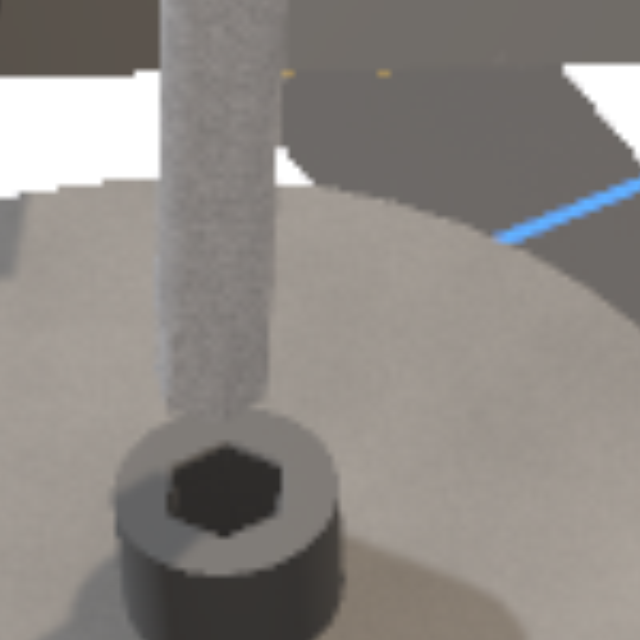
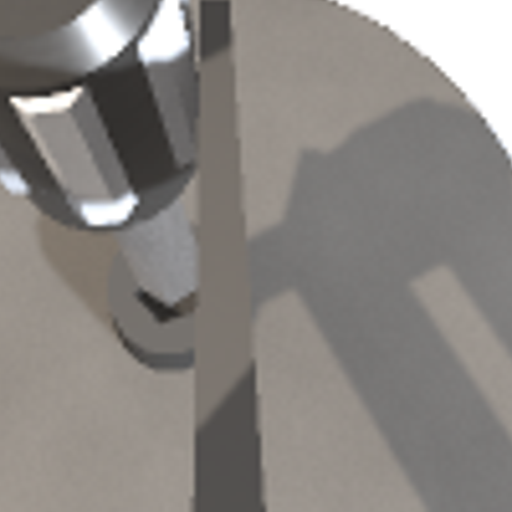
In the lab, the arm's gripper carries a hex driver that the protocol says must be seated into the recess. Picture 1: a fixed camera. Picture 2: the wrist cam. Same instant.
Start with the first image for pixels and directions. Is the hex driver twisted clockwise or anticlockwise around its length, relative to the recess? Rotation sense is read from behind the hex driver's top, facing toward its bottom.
anticlockwise
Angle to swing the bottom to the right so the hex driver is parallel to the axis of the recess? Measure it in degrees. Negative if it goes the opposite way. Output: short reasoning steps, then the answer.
Bottom at [210, 388]
30 mm back along its center line: [219, 121]
If it were straight, that would be at [189, 130]
The difference has a component of 31.3 px to the right
At about 12.65 px/mm, that's 31.3 / 12.65 = 2.5 mm
Its top leans asin(2.5 / 30) = 5° that way, so its bottom points to the left
Answer: +5
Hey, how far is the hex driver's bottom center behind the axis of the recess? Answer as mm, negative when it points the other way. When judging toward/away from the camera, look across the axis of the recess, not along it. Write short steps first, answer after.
The first image: bottom at [210, 388], recess at [225, 489]
The second image: bottom at [170, 270], recess at [169, 284]
Let g be the gap along the axis, d the offset away from the first image's camera, and s the offset to the right in the first image
s ≈ -0.6 mm
In the first image it looks 8.5 mm out along the axis: 0.67 g + 0.74 d = 8.5
In the second image it looks 1.8 mm out along the axis: 0.23 g - 0.94 d + 0.26 s = 1.8
Solving: g = 11.8 mm, d = 0.8 mm
Answer: +0.8
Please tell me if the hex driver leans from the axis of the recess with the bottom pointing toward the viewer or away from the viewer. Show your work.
If it were straight, the hex driver would be seen about 43° from end-on
It's seen about 45° from end-on
Its top leans 45 - 43 = 2° away from the viewer, so its bottom points toward the viewer
Answer: toward
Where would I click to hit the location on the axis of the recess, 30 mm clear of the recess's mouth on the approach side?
[205, 242]
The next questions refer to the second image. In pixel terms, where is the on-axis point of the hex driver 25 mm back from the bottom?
[150, 223]
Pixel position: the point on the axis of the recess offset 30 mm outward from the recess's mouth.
[164, 227]
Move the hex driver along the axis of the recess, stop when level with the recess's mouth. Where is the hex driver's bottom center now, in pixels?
[171, 291]
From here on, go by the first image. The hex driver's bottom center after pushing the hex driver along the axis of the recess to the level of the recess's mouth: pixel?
[218, 482]
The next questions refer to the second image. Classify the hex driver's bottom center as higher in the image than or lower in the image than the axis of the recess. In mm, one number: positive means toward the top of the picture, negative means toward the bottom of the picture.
-1.0
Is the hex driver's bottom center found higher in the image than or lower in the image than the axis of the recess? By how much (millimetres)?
1.0 mm lower
